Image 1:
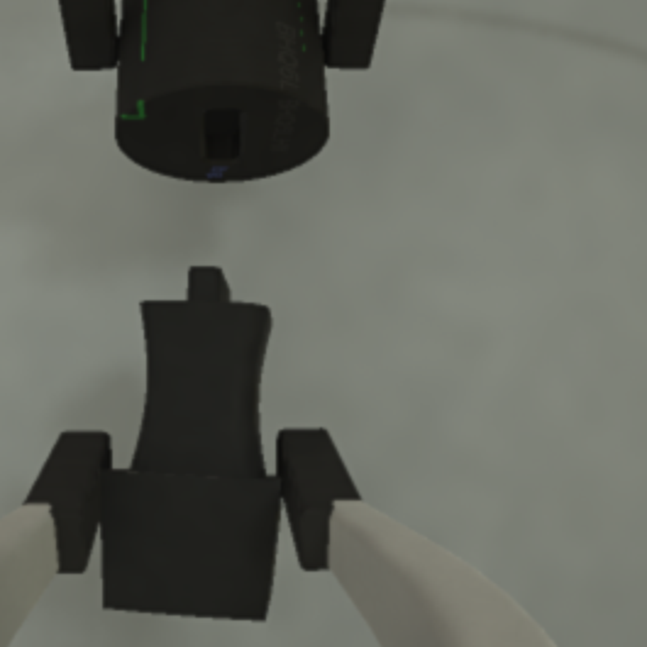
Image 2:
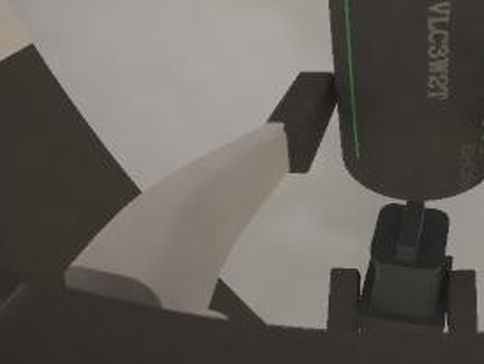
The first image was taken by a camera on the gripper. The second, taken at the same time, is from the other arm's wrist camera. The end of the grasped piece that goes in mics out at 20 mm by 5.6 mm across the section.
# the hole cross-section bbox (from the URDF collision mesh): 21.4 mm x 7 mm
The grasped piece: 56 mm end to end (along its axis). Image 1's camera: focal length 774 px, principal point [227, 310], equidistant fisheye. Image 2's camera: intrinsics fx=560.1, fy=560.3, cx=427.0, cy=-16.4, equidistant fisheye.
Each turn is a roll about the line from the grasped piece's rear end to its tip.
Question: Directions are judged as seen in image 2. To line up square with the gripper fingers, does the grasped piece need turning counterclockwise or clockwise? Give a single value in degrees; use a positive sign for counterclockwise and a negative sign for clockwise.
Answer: 7

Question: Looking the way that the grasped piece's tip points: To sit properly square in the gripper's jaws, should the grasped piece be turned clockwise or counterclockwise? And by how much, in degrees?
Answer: 7° clockwise

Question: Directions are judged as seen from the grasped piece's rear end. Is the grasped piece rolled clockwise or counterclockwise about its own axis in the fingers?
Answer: counterclockwise

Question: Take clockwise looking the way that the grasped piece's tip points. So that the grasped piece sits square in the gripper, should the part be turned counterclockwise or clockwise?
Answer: clockwise
